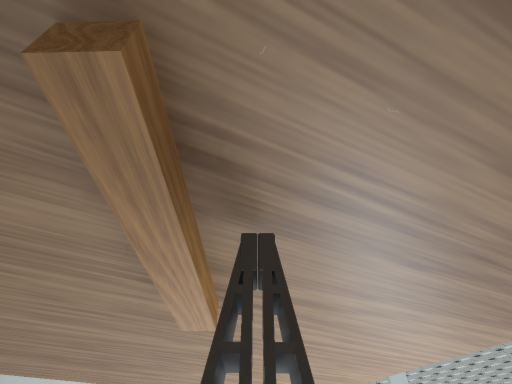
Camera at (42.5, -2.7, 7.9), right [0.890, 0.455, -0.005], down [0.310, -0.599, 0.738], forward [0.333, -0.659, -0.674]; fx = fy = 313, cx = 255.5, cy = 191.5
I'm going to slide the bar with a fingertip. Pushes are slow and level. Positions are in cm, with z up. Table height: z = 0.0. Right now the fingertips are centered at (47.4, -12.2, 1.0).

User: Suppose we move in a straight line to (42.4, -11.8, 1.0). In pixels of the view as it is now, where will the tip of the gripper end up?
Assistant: (133, 201)

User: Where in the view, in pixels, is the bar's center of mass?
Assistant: (169, 241)

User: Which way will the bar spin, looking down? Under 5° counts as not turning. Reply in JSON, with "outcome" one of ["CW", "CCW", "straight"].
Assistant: {"outcome": "CCW"}

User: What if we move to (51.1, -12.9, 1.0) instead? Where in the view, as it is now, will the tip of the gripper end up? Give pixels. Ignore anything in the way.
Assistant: (323, 272)

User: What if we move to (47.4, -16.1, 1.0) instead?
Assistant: (221, 283)
